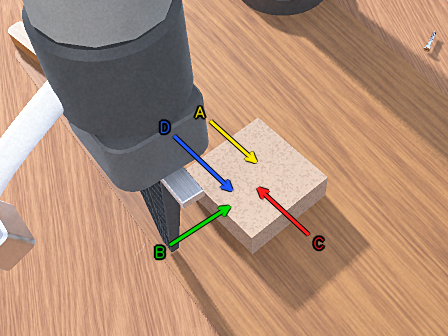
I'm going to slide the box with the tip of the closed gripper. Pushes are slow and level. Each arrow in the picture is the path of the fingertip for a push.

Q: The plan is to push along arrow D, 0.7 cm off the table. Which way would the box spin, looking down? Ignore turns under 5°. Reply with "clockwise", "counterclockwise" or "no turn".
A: counterclockwise
